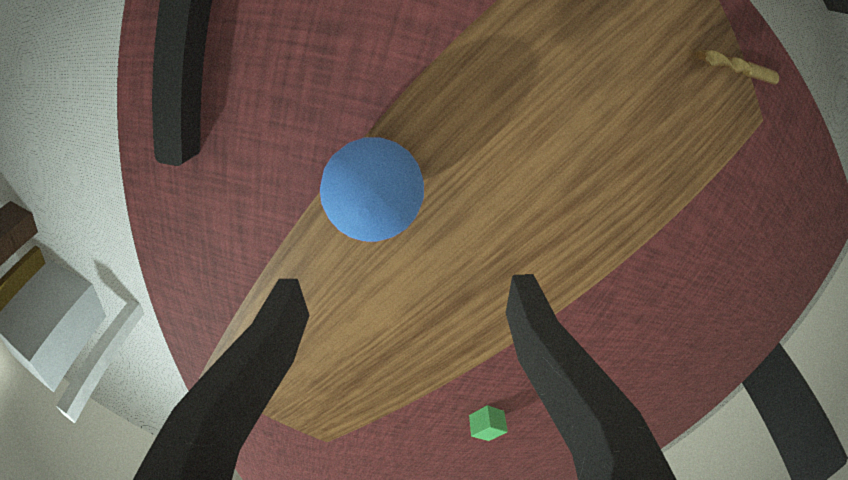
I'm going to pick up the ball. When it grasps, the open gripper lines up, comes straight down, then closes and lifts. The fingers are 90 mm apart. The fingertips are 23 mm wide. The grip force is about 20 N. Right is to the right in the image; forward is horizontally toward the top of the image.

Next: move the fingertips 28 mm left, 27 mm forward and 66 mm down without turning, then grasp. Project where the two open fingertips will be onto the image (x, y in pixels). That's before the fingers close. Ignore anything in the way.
[285, 186] and [438, 179]

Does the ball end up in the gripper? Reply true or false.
true
